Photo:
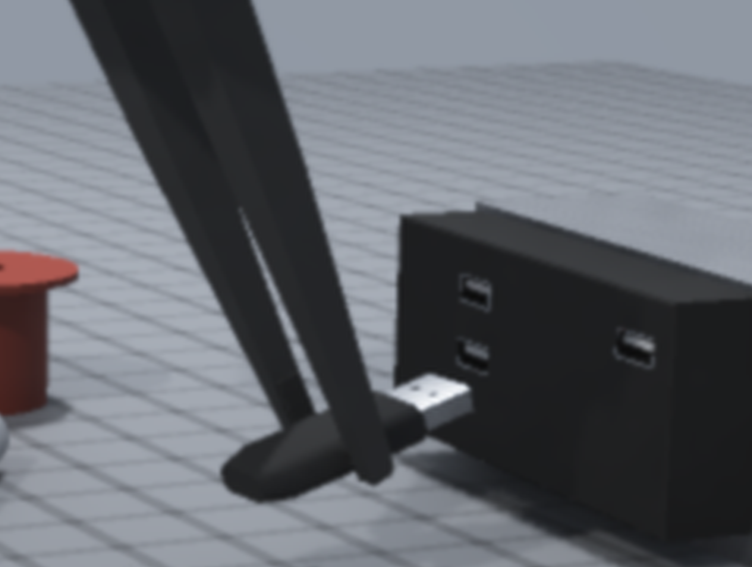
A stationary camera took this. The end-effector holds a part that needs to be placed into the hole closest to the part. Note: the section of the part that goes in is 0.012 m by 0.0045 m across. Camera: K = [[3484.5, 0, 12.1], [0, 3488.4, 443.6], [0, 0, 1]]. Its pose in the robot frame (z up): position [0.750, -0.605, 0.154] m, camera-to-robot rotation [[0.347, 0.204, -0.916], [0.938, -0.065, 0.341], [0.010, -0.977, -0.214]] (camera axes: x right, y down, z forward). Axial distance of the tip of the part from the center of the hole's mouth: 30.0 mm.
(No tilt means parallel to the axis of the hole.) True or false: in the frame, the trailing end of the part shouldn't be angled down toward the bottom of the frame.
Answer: True
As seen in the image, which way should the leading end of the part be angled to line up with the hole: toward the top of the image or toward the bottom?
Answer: bottom
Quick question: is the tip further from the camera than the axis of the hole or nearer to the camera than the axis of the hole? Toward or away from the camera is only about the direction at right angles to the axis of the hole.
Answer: Further
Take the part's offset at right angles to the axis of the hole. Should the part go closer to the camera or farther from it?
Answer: Closer
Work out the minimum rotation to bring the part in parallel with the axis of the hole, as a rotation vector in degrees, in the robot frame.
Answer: [-15, 0, -10]
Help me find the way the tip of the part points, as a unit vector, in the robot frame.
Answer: [-0.17, 0.95, 0.26]
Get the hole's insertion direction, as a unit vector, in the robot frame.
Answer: [0.00, 1.00, 0.00]
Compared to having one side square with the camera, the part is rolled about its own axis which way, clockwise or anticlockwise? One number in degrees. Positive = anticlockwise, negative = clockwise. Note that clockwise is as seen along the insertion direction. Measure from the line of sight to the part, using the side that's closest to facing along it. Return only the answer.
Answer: -25
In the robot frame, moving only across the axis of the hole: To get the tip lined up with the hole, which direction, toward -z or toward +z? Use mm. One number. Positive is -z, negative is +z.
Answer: -8
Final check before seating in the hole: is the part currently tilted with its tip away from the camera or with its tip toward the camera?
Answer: It is tilted with its tip 6° away from the camera.
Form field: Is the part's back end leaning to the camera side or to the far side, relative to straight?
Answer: The back end leans 6° to the camera side.
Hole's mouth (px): x=634, y=347
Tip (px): x=451, y=392
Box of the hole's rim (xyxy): [616, 328, 653, 367]
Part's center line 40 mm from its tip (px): x=271, y=470
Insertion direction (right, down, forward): [0.94, -0.07, 0.34]
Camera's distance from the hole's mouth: 63.1 cm
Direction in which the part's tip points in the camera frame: [0.84, -0.35, 0.42]
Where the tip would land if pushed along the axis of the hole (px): x=599, y=382
